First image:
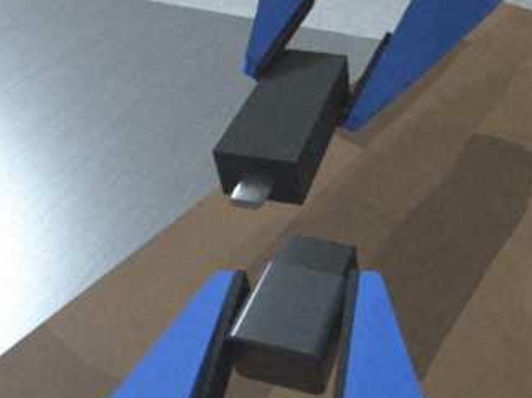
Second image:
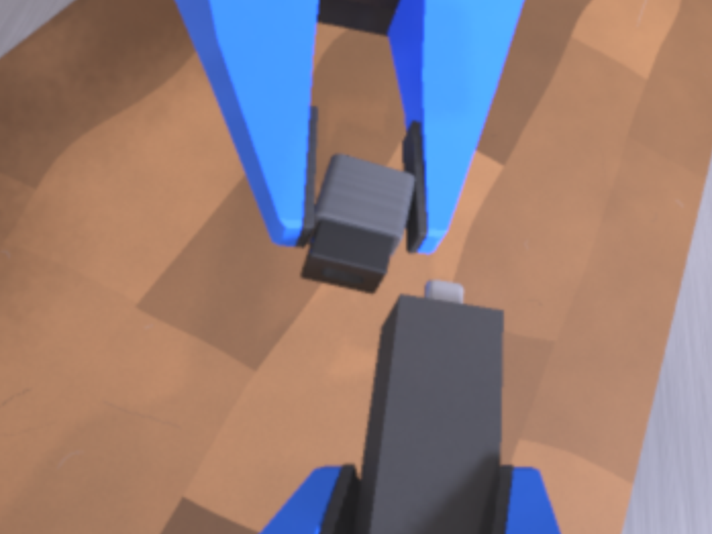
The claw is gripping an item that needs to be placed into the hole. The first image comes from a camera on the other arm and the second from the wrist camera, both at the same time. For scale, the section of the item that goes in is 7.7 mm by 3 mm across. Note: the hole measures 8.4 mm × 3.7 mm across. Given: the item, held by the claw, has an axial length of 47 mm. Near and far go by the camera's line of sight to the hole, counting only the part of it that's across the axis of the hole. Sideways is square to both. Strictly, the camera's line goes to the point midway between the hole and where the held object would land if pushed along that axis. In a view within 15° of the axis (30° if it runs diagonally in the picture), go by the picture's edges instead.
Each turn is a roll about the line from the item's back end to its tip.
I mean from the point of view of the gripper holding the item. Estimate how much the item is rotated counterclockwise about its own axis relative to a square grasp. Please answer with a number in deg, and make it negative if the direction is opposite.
-26
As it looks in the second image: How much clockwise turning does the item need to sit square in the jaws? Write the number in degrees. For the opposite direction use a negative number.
-26
